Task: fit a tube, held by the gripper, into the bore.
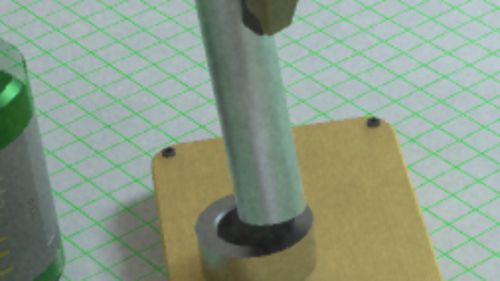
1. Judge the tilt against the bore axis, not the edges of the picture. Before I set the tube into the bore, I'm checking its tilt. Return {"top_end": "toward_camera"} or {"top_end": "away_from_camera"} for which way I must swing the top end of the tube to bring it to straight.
{"top_end": "toward_camera"}
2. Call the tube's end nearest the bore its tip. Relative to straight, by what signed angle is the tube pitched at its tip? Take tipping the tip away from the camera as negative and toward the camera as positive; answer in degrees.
+11°
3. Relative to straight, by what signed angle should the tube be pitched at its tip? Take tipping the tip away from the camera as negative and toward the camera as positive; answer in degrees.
-11°
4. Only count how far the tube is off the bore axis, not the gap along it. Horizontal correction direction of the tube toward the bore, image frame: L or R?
L
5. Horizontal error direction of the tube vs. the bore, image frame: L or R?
R
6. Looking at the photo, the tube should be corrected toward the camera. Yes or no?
No
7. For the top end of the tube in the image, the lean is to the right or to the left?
left
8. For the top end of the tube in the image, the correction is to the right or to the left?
right
